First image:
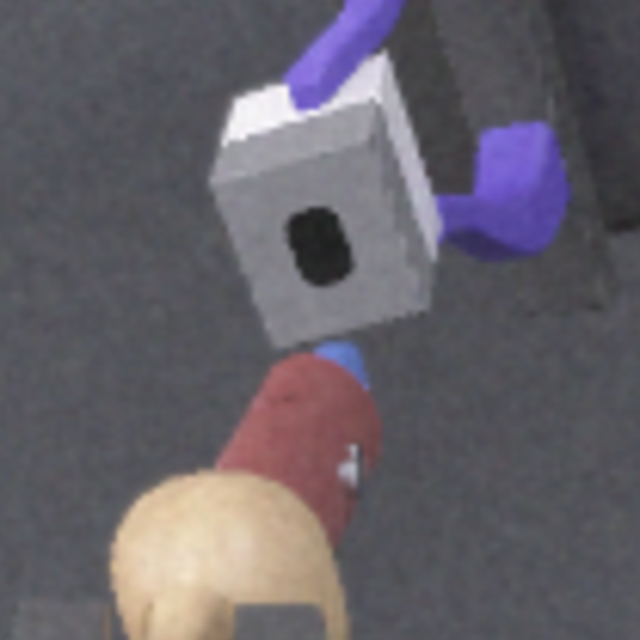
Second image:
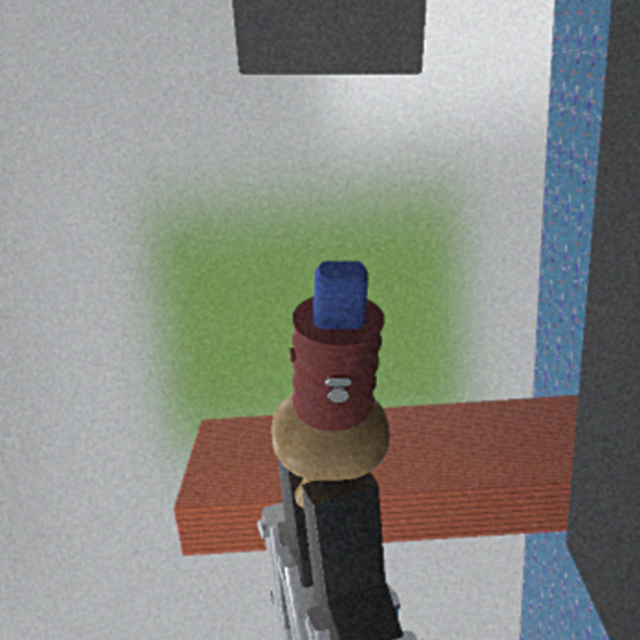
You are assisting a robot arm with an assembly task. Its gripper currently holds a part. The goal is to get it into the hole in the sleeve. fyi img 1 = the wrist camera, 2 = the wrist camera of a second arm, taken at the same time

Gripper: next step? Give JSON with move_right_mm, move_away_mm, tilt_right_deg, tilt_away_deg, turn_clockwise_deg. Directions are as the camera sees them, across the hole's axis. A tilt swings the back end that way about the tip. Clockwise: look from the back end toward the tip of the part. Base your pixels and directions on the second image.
{"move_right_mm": -1.1, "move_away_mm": 5.1, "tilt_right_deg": 3, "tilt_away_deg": -8, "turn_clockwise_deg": -5}

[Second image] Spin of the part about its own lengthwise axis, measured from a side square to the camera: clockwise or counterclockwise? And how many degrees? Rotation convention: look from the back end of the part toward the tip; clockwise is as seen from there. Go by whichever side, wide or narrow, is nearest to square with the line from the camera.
Clockwise, 7°

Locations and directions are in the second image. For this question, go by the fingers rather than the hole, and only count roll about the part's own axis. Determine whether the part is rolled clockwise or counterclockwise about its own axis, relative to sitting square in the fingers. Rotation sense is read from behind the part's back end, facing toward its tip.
Counterclockwise

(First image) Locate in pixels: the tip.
(345, 375)

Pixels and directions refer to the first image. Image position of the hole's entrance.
(320, 248)

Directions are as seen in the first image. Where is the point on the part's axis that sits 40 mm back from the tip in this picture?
(225, 608)

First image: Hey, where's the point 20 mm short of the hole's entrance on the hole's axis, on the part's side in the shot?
(300, 336)

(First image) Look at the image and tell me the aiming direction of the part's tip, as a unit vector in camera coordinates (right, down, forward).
[0.29, -0.58, 0.76]

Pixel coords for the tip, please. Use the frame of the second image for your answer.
(342, 269)

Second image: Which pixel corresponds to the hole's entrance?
(331, 45)

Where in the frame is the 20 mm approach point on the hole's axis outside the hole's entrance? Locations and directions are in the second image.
(333, 198)

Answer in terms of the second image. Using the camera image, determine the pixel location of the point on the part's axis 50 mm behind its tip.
(328, 468)

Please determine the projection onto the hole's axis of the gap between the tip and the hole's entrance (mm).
28.2 mm

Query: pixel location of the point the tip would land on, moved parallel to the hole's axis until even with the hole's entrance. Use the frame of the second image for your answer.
(341, 62)

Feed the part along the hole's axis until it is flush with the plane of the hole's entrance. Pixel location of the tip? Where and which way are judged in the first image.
(368, 246)
